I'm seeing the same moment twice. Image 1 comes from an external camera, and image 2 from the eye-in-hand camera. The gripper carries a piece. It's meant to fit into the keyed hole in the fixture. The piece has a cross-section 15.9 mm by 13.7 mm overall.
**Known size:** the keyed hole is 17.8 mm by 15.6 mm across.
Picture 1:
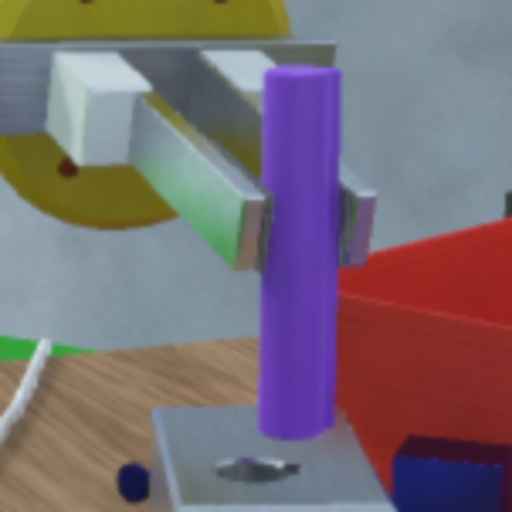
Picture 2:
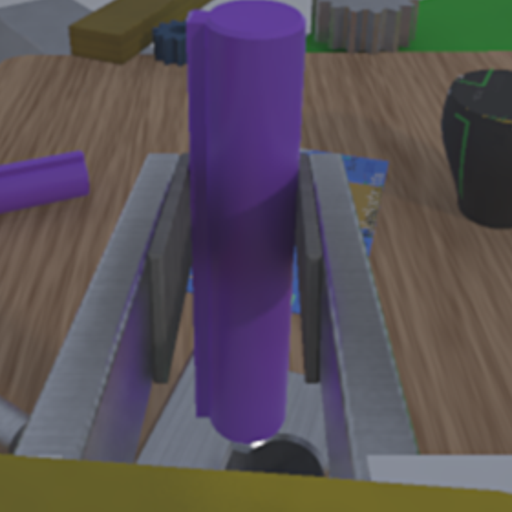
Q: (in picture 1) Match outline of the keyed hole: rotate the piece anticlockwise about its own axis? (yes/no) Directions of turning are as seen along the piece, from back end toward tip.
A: no
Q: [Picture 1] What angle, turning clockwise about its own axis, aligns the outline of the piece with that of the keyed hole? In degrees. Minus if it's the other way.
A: +18
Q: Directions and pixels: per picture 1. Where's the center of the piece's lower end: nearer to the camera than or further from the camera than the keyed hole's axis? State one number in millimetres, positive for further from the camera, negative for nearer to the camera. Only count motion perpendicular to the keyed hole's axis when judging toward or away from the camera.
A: -2
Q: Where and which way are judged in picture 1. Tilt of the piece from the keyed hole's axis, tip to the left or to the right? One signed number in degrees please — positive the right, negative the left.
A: +1
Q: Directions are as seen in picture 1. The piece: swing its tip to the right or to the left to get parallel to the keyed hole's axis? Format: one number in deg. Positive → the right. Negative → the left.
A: -1
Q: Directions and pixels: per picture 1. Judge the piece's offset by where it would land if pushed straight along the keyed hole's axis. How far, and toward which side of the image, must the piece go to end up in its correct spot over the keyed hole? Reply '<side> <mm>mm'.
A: left 8mm
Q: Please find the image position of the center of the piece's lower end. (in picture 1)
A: (290, 431)
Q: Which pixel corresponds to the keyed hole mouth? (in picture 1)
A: (252, 470)
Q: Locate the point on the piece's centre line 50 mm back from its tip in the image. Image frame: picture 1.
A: (295, 194)
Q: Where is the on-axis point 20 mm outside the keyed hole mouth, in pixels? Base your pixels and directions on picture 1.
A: (254, 376)
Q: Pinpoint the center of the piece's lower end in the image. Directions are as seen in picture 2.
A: (247, 412)
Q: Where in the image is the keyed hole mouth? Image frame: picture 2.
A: (280, 474)
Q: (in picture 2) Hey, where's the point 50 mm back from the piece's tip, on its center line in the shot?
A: (252, 175)
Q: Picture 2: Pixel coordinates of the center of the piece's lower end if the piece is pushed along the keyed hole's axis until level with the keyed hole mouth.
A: (247, 448)
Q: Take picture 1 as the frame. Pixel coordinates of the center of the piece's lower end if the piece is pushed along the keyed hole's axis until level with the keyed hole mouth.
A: (289, 474)
